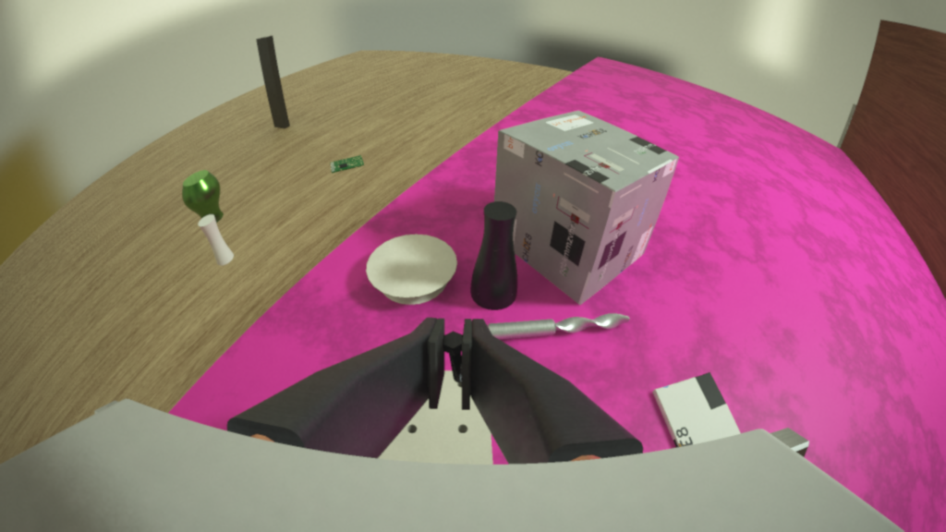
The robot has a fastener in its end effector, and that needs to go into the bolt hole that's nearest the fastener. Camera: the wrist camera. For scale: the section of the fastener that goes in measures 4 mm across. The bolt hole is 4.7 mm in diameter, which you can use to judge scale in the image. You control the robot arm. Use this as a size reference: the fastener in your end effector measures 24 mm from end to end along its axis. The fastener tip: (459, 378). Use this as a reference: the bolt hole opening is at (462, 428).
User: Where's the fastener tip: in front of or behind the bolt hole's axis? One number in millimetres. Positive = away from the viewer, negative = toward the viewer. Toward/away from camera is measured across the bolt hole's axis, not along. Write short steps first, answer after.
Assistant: Tip at (459, 378), bolt hole at (462, 428)
Gap along the axis ≈ 52.5 mm
Pushed straight in, it lands at (460, 430)
Its miss has a component of 1.3 px toward the viewer
Scale that way ≈ 1.93 px/mm
Offset = 1.3 / 1.93 = 0.7 mm
So: -0.7
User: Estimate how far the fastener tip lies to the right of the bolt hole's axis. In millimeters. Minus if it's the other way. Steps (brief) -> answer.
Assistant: Tip at (459, 378), bolt hole at (462, 428)
Gap along the axis ≈ 52.5 mm
Pushed straight in, it lands at (460, 430)
Its miss has a component of 1.9 px to the left
Scale that way ≈ 2.13 px/mm
Offset = 1.9 / 2.13 = 0.9 mm
So: -0.9
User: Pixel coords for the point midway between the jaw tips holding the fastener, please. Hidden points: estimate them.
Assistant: (454, 347)
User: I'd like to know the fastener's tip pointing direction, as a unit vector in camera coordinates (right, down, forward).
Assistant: [0.05, 0.73, 0.68]
